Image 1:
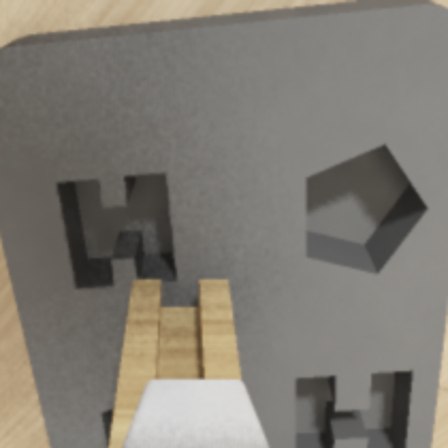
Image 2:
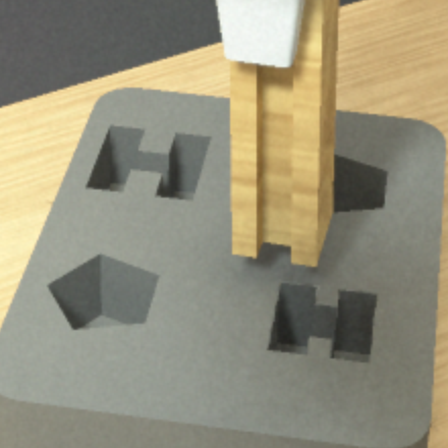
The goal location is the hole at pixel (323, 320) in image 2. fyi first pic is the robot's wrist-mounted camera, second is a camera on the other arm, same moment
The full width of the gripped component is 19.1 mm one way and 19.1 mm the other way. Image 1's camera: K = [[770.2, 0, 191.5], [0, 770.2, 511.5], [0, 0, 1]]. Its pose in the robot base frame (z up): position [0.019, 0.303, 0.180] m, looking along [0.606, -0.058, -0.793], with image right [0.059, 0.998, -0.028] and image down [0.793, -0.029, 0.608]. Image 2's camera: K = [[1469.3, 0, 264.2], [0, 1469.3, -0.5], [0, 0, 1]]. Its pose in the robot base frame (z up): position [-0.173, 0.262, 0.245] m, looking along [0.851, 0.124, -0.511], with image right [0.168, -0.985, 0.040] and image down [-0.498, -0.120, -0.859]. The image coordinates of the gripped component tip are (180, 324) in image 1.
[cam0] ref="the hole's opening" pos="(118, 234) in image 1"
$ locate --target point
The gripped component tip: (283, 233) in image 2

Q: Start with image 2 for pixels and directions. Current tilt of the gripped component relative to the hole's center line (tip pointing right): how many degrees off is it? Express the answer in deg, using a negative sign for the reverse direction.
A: 2
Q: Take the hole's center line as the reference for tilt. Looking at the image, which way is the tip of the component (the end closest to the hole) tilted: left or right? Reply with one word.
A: right
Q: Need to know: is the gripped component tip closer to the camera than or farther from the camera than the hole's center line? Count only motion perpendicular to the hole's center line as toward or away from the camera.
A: Farther
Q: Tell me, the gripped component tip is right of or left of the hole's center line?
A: Left
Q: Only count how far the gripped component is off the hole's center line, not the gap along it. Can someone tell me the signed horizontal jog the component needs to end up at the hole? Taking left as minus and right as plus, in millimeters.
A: +10.4 mm
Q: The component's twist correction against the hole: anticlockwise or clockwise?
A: The twist correction is anticlockwise.
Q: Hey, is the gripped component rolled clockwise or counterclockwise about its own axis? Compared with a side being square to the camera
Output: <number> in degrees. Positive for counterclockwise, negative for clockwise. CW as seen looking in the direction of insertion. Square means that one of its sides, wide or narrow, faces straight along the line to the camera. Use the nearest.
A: -12
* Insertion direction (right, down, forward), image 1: [0.03, -0.61, 0.79]
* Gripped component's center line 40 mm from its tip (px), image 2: (284, 87)
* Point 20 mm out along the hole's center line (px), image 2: (329, 250)
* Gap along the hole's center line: 9.2 mm
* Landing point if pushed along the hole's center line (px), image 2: (281, 264)
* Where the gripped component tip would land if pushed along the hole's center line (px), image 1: (182, 307)
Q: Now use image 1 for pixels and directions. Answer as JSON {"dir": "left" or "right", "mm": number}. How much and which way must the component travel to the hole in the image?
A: {"dir": "left", "mm": 16.1}
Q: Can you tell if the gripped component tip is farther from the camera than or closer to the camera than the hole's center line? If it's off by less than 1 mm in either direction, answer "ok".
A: Farther
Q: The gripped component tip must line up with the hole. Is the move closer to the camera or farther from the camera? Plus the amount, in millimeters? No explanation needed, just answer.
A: Closer, 12.4 mm
